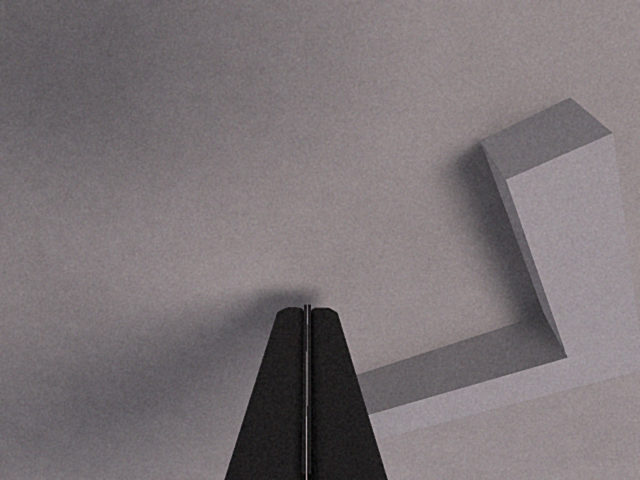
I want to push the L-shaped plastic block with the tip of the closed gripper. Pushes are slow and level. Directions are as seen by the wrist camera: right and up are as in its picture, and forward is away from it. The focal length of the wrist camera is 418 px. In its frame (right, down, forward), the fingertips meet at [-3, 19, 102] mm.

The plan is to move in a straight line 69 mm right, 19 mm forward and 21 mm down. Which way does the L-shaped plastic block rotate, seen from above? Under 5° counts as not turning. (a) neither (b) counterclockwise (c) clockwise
b

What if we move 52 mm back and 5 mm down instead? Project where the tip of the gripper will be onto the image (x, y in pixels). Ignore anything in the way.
[294, 437]
